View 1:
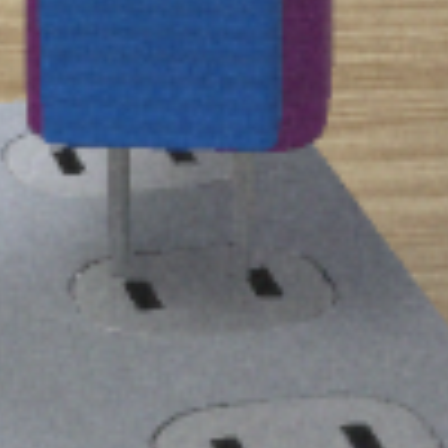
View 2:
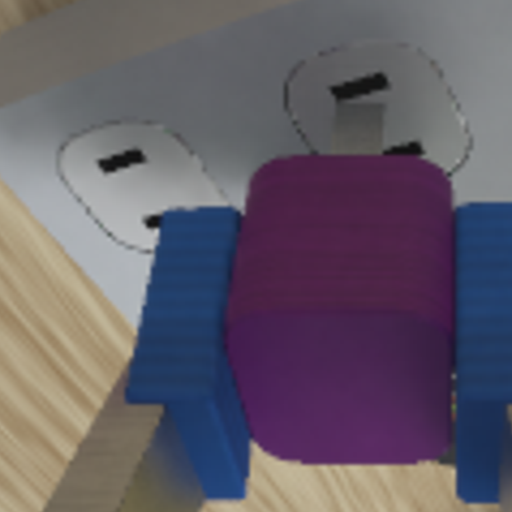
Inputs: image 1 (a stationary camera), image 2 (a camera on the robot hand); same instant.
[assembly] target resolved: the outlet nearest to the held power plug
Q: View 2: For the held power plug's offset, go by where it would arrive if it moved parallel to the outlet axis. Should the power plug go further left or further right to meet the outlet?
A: right

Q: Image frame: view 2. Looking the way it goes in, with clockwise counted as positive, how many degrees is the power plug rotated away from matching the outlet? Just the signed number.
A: +19.2

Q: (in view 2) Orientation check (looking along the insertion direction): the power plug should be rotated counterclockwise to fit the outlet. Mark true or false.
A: True

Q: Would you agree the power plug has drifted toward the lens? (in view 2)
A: No

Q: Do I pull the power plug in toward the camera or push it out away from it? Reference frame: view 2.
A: Pull it in toward the camera, 2.7 mm.
